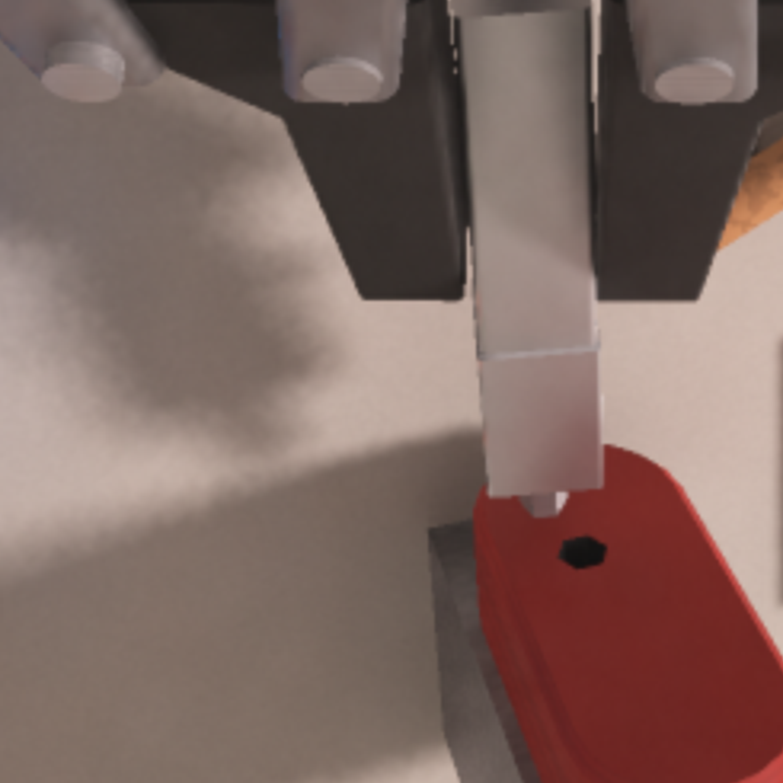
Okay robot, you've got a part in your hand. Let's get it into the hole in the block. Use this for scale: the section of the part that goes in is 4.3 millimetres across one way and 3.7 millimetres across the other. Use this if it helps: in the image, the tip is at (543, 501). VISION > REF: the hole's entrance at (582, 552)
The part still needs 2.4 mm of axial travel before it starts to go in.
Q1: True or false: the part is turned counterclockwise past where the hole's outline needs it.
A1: False
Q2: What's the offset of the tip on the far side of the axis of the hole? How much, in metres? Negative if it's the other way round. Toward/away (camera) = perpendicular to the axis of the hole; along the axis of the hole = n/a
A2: 0.0042
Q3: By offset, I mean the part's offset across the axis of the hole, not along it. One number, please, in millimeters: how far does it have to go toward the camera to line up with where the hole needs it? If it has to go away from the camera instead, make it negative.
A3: +4.2 mm
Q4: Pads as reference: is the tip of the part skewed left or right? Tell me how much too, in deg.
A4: 1 deg right
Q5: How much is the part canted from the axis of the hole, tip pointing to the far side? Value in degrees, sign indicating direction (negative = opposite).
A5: 12
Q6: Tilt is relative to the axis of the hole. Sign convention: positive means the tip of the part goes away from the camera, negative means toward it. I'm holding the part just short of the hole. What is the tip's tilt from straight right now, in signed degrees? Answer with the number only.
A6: 12
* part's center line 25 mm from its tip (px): (534, 309)
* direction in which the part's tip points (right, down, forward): [0.04, 0.74, 0.67]
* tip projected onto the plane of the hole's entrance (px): (544, 522)
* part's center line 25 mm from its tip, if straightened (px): (535, 270)
